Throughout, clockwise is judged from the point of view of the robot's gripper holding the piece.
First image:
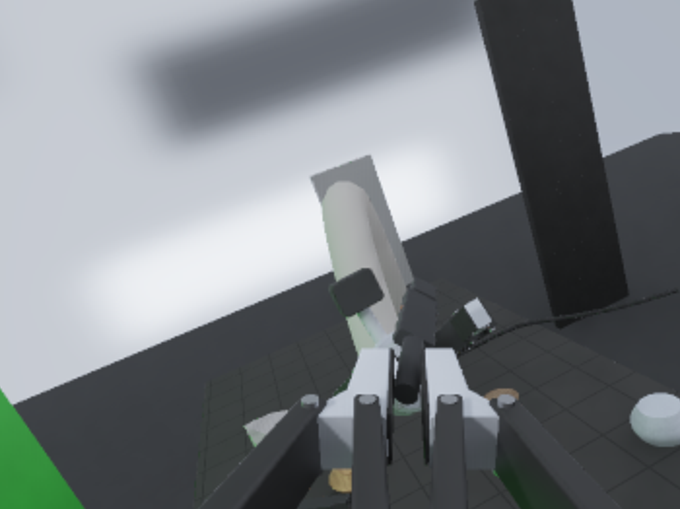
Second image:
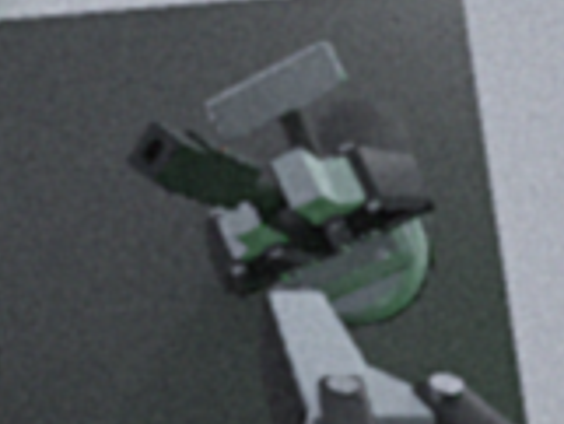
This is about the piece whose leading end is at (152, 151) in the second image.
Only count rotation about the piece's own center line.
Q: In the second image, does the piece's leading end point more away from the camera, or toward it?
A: toward
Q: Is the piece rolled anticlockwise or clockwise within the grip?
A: clockwise
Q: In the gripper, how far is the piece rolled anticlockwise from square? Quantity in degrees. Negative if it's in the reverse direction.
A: -28
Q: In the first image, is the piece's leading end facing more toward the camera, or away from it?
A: away
